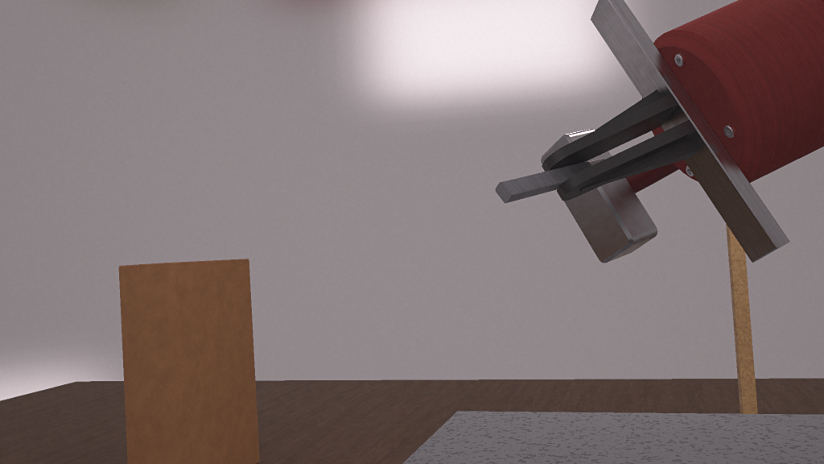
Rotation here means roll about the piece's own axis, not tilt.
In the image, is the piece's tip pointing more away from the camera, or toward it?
Toward

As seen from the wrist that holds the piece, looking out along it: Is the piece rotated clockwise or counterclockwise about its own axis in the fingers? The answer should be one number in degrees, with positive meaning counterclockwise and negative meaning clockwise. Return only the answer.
-9

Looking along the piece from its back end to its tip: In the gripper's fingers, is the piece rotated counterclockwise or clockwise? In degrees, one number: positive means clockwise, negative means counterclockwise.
9

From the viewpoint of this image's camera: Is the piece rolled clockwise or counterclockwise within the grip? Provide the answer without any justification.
Counterclockwise
